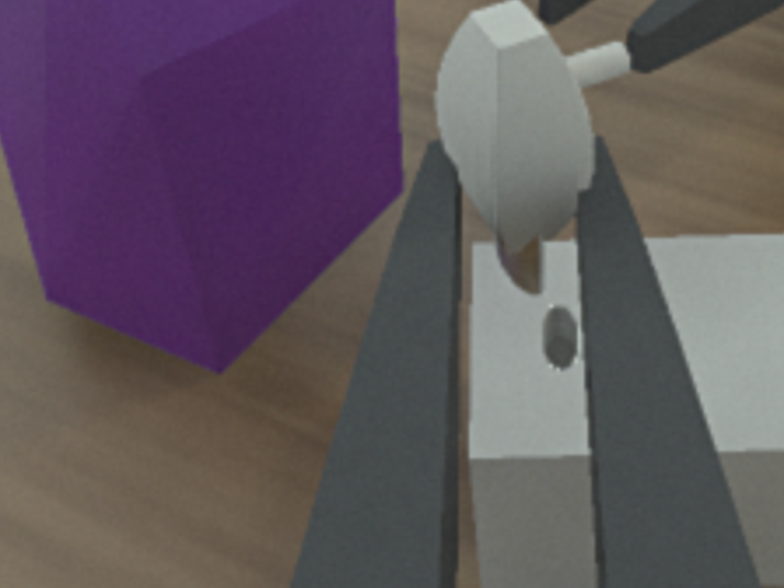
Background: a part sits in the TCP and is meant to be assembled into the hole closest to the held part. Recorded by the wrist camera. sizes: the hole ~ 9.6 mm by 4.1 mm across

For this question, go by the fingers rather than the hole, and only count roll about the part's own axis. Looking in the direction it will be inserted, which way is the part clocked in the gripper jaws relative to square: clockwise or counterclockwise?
Counterclockwise

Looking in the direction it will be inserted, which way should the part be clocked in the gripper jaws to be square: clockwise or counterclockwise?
Clockwise

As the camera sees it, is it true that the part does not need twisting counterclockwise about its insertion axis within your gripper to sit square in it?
Yes

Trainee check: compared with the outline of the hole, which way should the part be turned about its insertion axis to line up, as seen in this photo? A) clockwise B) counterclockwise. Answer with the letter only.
A

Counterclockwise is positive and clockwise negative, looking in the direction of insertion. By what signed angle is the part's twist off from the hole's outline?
+25.1°

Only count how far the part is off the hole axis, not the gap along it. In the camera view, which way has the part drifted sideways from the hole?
To the left

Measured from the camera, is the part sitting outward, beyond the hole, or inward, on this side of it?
Inward

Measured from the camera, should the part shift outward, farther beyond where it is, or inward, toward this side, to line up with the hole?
Outward
